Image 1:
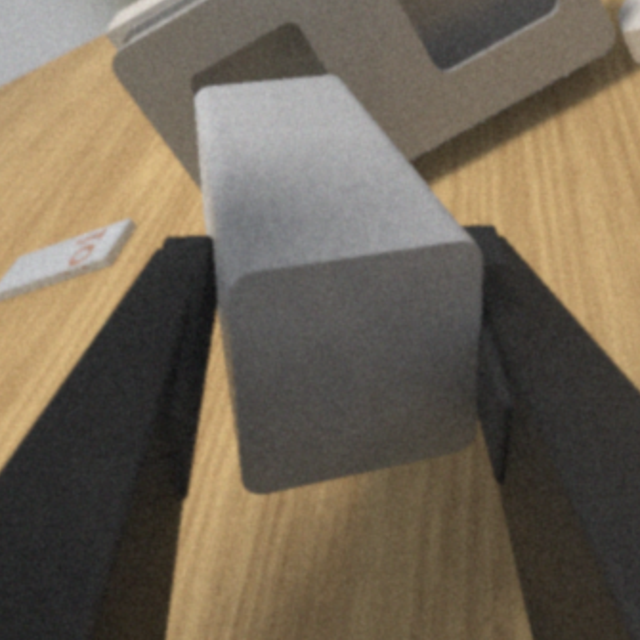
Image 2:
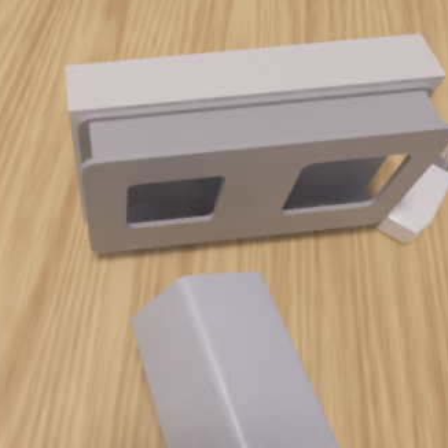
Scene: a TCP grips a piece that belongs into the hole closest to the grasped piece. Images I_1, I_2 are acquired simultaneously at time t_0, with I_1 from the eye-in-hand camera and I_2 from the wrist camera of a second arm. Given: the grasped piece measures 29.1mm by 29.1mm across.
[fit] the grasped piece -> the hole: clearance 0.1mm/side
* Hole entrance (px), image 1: (272, 99)
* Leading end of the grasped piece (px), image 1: (273, 150)
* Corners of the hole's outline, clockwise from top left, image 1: (184, 80), (293, 17), (355, 117), (251, 175)
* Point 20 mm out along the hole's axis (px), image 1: (273, 136)
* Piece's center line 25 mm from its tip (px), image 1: (296, 206)
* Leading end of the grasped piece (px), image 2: (194, 296)
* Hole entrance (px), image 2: (173, 204)
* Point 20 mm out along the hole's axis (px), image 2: (185, 265)
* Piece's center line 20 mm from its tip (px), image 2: (221, 370)
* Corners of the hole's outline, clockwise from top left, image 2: (126, 185), (226, 175), (213, 220), (126, 229)
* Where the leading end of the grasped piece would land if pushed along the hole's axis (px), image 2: (176, 201)
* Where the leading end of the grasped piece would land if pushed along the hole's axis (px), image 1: (271, 92)
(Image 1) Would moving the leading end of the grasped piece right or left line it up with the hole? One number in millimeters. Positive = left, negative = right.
0.0
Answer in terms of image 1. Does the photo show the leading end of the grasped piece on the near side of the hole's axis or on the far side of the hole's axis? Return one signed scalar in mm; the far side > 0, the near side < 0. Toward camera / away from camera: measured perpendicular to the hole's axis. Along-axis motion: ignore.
-1.6
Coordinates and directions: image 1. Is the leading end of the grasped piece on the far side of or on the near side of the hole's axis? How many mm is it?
1.6 mm to the near side
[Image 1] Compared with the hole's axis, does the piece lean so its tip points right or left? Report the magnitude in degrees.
8 degrees left
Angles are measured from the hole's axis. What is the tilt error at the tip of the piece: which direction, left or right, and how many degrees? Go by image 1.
Left, 8°
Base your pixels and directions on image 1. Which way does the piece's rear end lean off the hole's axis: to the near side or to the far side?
Near side
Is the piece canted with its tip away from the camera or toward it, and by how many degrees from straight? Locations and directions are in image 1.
Tip away from the camera, 5°
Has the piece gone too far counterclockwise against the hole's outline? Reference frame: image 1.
No
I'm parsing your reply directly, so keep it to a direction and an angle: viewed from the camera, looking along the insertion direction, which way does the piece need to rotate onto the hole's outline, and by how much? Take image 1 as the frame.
counterclockwise 29°
